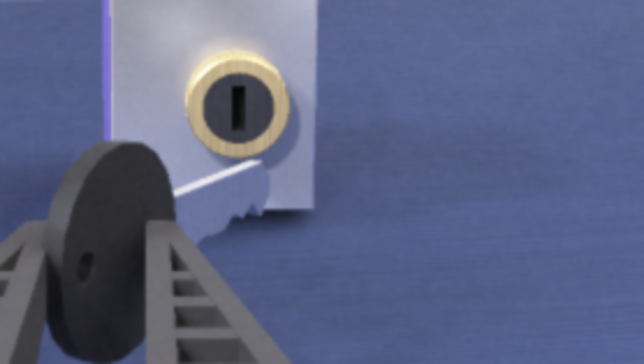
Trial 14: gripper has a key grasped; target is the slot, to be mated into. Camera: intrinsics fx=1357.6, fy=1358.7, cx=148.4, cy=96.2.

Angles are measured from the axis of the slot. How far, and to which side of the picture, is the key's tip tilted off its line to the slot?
30° to the right
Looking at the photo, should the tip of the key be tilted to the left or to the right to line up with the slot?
To the left.
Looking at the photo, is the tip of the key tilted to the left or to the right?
To the right.
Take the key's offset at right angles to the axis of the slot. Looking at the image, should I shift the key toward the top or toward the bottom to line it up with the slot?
Shift it toward the bottom of the image.
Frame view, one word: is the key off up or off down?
up
